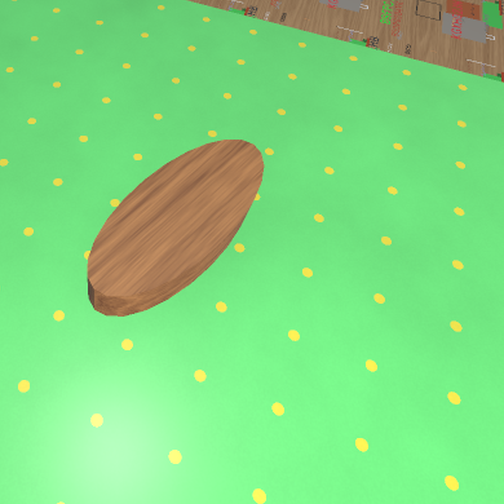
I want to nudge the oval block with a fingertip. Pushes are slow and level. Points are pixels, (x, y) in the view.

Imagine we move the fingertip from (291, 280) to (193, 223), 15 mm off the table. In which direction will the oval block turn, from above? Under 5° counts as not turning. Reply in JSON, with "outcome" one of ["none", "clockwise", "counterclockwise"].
{"outcome": "none"}

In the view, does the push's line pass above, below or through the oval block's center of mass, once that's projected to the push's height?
Through it

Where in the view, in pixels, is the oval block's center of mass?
(177, 222)

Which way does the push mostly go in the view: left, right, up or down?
left
